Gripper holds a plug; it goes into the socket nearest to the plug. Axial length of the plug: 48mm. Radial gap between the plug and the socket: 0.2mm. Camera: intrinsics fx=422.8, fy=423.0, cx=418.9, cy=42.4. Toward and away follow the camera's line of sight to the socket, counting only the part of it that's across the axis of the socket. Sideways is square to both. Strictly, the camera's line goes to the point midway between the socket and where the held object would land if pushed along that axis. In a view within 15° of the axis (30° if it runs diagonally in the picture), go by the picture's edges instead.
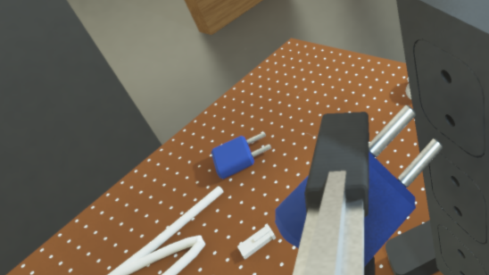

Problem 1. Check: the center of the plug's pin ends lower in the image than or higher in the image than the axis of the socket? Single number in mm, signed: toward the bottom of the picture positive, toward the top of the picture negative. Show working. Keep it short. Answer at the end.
Tip at (425, 126), socket at (448, 99)
Gap along the axis ≈ 9.9 mm
Pushed straight in, it lands at (448, 110)
Its miss has a component of 9.2 px toward the bottom of the picture
Scale that way ≈ 3.12 px/mm
Offset = 9.2 / 3.12 = 2.9 mm
Answer: 2.9
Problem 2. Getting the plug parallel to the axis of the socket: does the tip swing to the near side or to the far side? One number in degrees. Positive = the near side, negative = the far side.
-17
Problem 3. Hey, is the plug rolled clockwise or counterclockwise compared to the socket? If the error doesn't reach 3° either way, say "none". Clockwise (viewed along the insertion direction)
Counterclockwise
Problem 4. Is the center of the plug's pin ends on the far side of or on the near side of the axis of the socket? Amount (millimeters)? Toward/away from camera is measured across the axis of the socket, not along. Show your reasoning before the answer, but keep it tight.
Tip at (425, 126), socket at (448, 99)
Gap along the axis ≈ 9.9 mm
Pushed straight in, it lands at (448, 110)
Its miss has a component of 6.0 px to the far side
Scale that way ≈ 1.44 px/mm
Offset = 6.0 / 1.44 = 4.2 mm
Answer: Far side, 4.2 mm
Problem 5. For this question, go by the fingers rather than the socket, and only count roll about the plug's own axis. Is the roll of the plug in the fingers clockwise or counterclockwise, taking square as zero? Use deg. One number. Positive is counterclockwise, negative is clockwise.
-3
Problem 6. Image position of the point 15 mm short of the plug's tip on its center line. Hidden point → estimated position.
(392, 162)
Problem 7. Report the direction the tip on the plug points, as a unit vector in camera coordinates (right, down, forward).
[0.68, -0.69, 0.25]
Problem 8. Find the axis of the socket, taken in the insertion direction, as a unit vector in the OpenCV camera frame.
[0.76, -0.43, 0.49]
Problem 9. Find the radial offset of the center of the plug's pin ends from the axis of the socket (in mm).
5.1 mm
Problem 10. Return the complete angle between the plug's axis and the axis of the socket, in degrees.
21°
